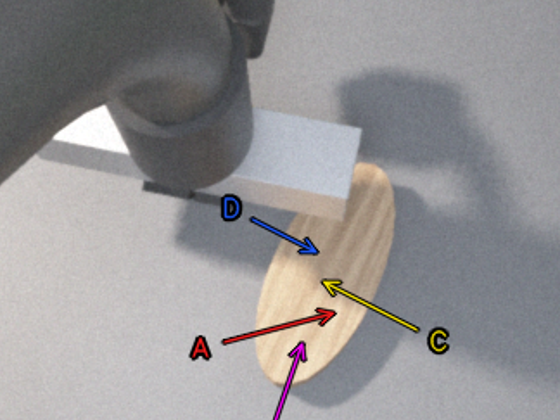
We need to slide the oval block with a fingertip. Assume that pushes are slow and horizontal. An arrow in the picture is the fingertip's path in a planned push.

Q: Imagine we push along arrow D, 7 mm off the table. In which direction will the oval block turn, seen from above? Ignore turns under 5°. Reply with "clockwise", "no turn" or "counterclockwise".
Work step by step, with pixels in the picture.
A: The push goes from [252, 219] to [315, 251].
In the picture, it goes mostly right.
The center of mass is at [324, 277].
The push's line passes above the center of mass.
Pushing right, above the center of mass, turns it clockwise.
Answer: clockwise
